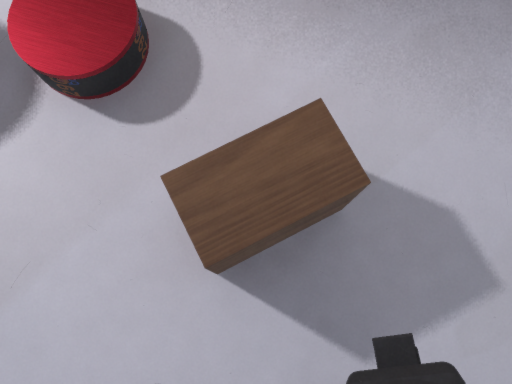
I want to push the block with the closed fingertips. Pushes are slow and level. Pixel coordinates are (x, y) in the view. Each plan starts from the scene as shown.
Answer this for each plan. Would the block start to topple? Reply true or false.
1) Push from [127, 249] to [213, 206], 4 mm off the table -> false
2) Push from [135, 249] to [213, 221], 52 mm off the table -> false
